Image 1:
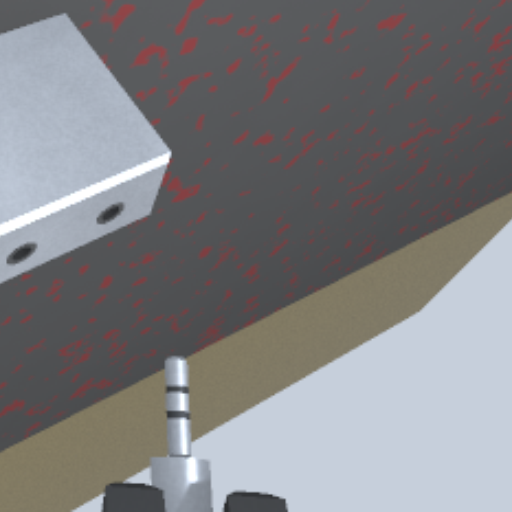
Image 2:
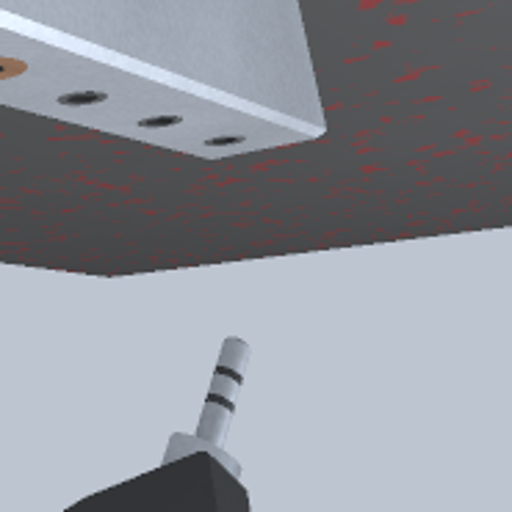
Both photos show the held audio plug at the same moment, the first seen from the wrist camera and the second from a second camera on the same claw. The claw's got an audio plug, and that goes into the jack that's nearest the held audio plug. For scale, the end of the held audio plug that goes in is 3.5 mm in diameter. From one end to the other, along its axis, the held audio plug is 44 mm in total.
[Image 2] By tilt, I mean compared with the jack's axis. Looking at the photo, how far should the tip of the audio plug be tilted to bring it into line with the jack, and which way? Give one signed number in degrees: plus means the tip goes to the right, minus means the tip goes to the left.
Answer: -25°
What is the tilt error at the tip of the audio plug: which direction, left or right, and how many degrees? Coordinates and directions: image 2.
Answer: Right, 25°
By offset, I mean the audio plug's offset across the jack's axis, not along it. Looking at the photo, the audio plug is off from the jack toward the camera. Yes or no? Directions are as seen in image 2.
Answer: Yes
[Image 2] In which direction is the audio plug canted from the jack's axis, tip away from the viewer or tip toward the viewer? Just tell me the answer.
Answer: Away
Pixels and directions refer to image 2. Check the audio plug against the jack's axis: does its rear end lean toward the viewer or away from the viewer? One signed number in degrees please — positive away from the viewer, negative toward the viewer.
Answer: -22
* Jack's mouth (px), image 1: [110, 213]
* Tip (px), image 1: [175, 357]
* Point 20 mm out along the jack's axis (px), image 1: [175, 311]
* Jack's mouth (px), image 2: [224, 140]
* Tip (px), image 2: [238, 342]
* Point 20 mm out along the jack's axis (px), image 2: [251, 292]
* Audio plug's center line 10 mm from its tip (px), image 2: [215, 419]
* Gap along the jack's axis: 25.8 mm
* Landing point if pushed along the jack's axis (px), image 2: [204, 138]
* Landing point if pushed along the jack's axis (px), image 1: [91, 225]
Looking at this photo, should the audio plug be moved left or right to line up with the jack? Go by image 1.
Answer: It should be moved right.
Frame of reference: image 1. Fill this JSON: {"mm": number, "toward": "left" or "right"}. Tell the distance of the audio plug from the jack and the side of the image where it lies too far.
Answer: {"mm": 4.0, "toward": "left"}
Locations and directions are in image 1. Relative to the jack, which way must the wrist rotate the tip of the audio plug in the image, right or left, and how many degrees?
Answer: Left, 33 degrees
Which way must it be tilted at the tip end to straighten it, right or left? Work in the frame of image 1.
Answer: left
